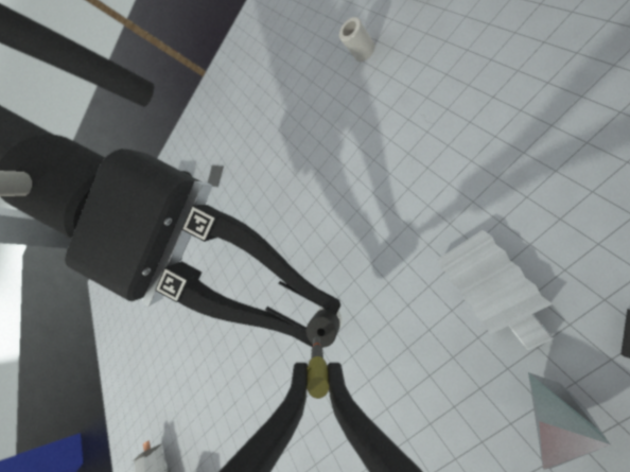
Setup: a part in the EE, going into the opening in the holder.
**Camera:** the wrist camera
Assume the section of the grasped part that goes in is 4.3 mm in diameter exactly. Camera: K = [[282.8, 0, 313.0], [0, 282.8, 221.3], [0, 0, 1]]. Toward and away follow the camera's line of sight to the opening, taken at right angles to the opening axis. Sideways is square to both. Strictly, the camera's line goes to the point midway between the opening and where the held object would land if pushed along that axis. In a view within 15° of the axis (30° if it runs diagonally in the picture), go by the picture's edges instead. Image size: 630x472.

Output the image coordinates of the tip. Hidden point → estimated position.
(316, 339)
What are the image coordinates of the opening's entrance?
(320, 332)
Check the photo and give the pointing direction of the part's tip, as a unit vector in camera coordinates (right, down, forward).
[0.00, 0.00, 1.00]
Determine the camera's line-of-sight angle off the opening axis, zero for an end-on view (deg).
24.3
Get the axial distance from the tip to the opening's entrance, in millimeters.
3.0
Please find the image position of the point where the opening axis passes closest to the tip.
(319, 334)
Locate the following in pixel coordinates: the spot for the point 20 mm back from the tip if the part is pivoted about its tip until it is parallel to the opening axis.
(307, 355)
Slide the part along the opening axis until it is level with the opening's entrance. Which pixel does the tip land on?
(317, 337)
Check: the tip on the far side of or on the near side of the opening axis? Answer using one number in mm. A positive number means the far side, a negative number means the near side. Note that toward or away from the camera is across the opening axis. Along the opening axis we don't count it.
3.8
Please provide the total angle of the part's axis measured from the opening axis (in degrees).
13.8
